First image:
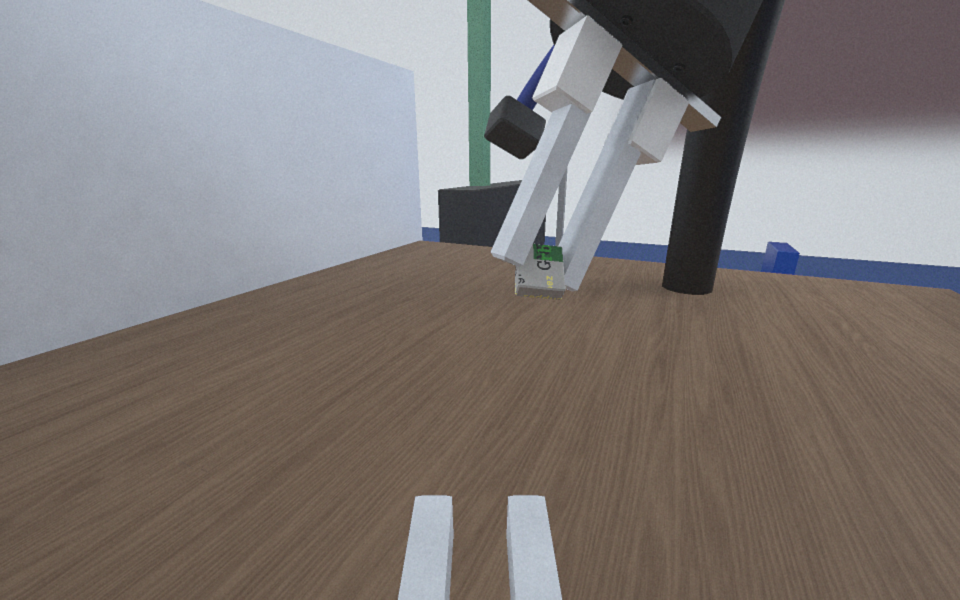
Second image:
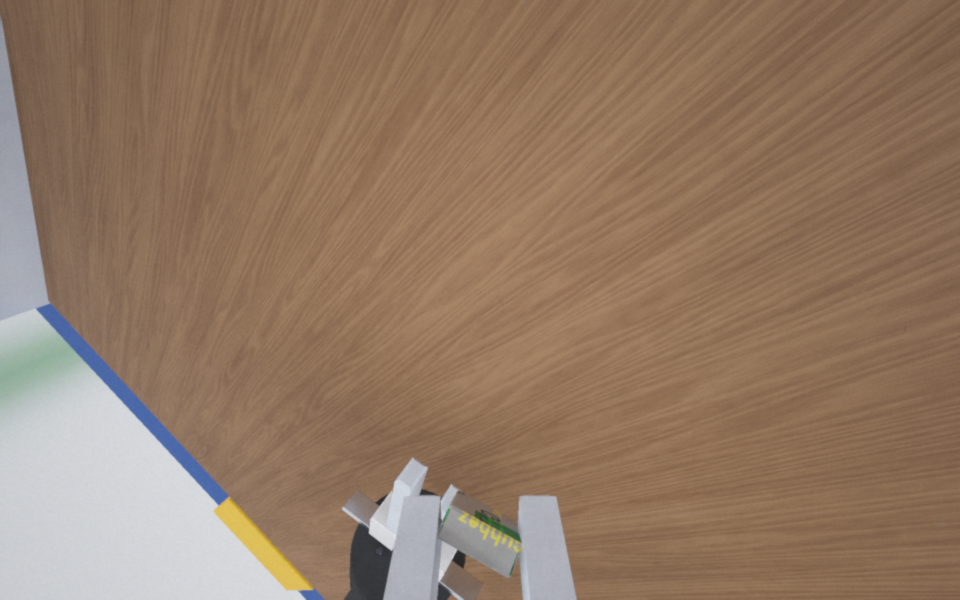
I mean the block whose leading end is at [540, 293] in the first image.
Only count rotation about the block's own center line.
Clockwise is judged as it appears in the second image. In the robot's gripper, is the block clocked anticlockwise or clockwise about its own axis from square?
Clockwise
